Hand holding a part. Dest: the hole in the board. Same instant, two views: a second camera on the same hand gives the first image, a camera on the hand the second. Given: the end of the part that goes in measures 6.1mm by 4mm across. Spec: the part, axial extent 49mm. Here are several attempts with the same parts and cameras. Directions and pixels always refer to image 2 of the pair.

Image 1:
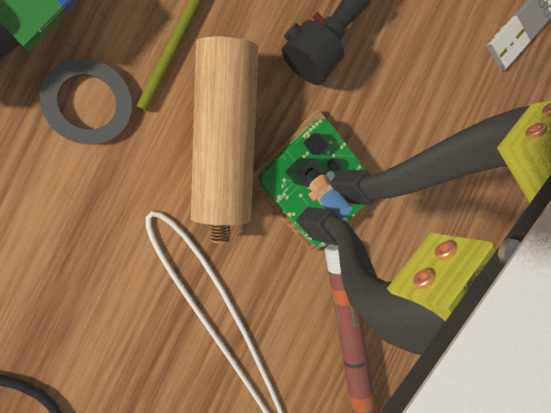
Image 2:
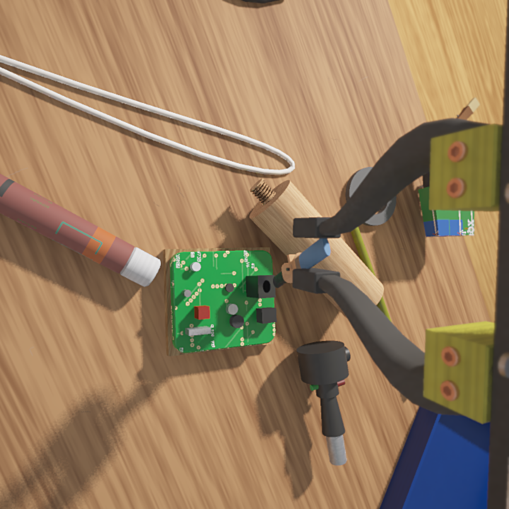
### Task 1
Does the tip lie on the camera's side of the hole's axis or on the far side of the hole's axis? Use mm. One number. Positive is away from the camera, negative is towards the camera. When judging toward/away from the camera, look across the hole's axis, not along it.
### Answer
1.5

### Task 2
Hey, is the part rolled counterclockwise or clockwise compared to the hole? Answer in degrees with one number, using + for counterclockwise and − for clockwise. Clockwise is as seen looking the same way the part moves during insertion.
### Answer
0

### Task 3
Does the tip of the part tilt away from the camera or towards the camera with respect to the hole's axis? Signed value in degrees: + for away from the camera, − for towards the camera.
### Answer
4

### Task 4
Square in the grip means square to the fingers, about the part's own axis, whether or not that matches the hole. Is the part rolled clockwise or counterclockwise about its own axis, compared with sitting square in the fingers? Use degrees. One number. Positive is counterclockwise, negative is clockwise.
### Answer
1

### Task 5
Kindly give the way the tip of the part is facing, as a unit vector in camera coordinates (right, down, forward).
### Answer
[-0.34, 0.35, 0.87]

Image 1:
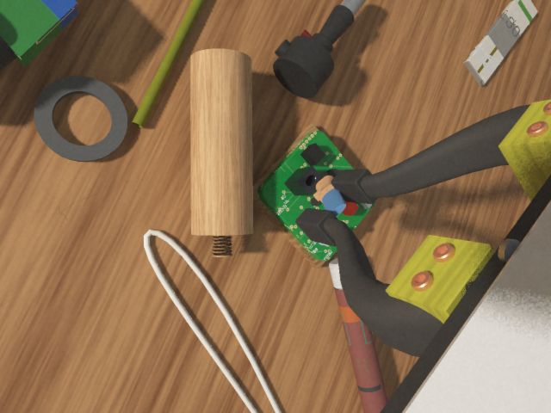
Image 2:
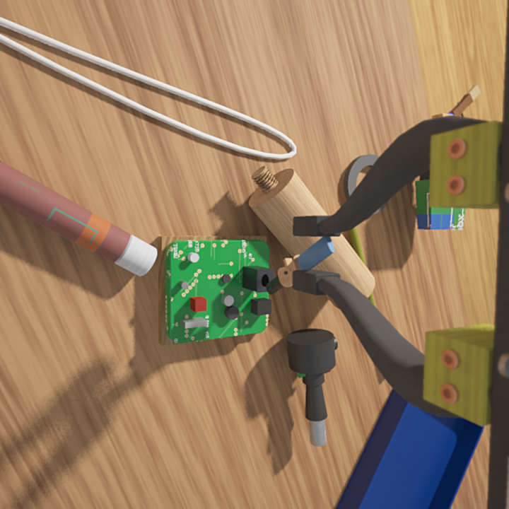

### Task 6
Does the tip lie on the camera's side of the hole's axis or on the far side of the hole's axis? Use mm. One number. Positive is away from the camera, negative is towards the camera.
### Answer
-0.1

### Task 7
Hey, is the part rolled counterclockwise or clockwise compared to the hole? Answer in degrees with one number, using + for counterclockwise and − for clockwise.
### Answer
0

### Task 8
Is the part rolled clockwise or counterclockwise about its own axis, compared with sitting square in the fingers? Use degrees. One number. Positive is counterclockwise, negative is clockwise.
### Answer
0

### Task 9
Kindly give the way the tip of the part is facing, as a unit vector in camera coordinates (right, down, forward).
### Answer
[-0.45, 0.43, 0.79]

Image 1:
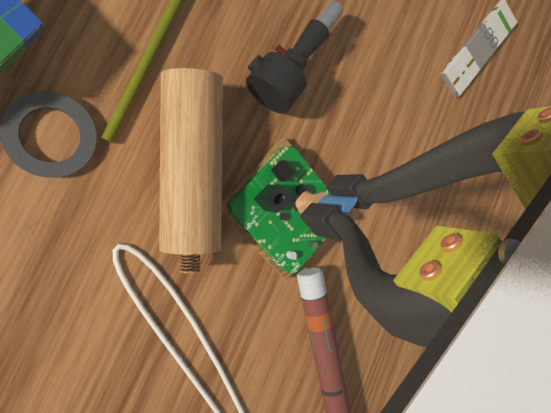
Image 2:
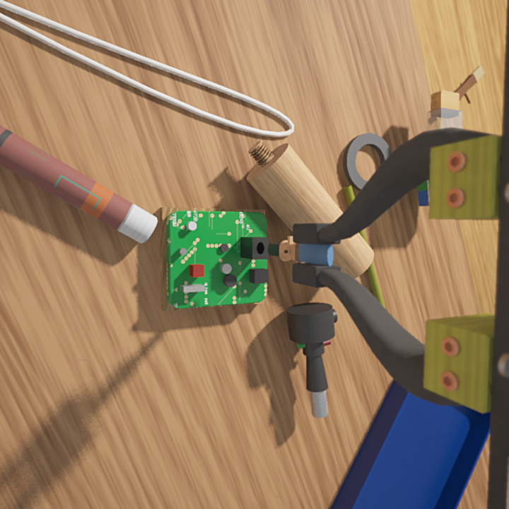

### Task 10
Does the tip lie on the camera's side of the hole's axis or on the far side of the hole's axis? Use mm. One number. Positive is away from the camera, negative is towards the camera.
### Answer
0.0

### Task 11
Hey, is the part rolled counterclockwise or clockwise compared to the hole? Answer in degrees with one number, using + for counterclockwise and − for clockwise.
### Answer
0

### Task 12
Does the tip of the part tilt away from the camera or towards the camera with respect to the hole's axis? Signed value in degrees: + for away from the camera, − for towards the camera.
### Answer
0

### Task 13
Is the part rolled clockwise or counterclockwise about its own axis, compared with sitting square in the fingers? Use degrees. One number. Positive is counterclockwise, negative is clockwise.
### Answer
0

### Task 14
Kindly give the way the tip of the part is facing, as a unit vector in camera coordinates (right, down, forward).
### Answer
[-0.42, -0.06, 0.90]
